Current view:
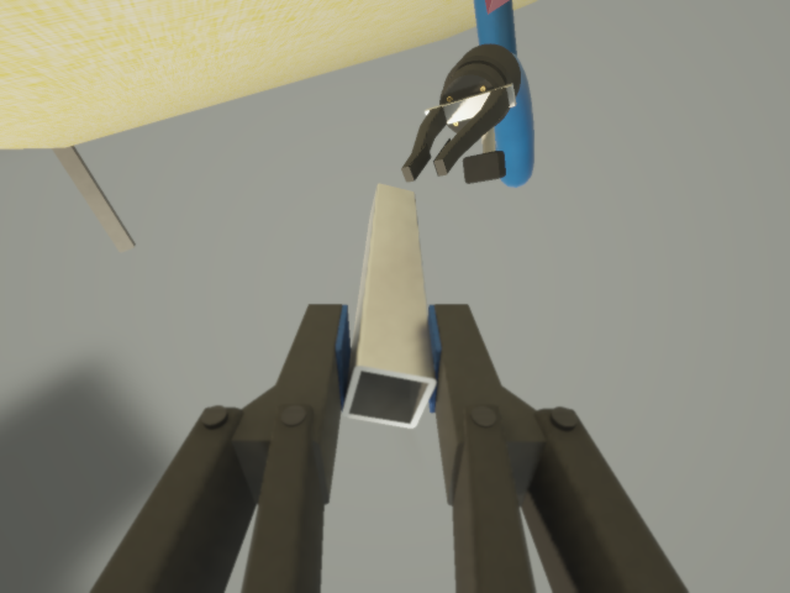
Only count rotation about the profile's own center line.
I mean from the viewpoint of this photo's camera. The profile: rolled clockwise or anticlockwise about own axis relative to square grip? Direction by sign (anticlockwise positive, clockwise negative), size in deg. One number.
-13.7
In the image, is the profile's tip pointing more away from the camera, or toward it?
away
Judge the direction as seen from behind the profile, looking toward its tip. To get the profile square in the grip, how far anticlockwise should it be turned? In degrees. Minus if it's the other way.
13.7
